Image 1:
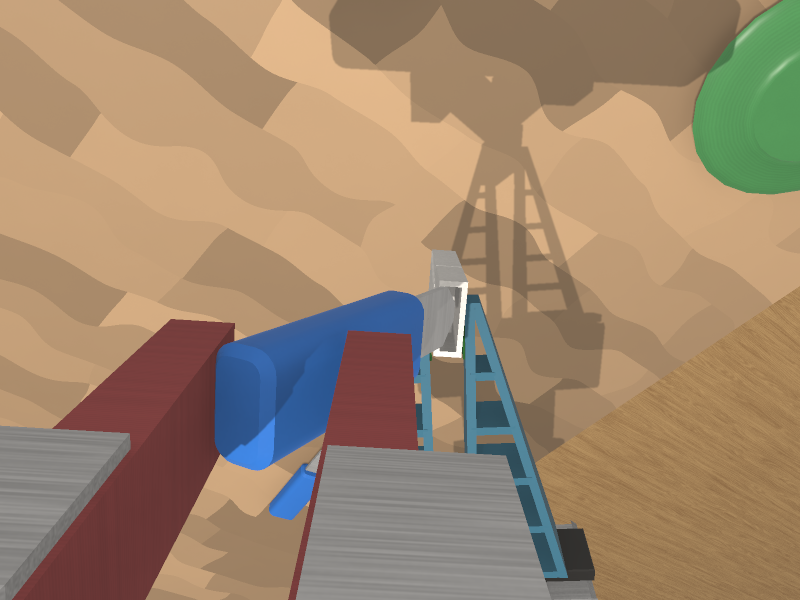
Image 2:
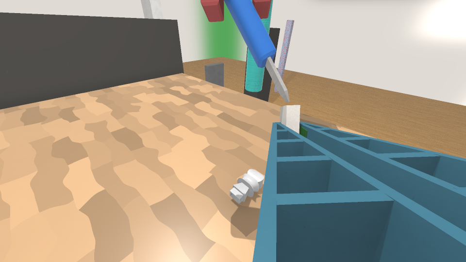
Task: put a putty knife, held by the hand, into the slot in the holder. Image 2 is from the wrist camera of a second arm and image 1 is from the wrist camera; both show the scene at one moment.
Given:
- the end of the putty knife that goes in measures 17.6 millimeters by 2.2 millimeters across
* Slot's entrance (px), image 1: (450, 319)
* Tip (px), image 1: (452, 311)
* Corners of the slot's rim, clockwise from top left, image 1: (444, 286), (462, 287), (456, 352), (439, 351)
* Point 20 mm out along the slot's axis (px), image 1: (455, 339)
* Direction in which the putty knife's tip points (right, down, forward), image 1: [0.45, -0.16, 0.88]
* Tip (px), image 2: (288, 101)
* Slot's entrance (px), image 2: (289, 106)
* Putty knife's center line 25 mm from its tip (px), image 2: (273, 72)
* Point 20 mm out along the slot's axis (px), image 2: (289, 78)
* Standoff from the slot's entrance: 3.3 mm
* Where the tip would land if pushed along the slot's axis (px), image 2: (288, 106)
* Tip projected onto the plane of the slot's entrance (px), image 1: (451, 308)
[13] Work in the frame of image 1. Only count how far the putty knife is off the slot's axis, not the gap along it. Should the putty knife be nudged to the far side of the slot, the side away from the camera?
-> Yes
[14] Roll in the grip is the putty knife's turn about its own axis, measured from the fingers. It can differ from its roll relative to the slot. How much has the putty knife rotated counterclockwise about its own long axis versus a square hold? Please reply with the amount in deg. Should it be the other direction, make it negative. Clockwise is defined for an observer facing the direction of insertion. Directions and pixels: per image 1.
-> 0
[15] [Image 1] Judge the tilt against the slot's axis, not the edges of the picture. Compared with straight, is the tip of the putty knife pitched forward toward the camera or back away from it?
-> The tip is pitched back away from the camera.
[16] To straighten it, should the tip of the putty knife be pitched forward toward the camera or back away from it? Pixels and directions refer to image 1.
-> The tip should be pitched forward toward the camera.
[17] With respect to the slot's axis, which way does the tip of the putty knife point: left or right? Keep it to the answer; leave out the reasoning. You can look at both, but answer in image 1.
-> Right
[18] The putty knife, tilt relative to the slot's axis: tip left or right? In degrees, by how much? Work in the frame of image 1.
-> 25° right
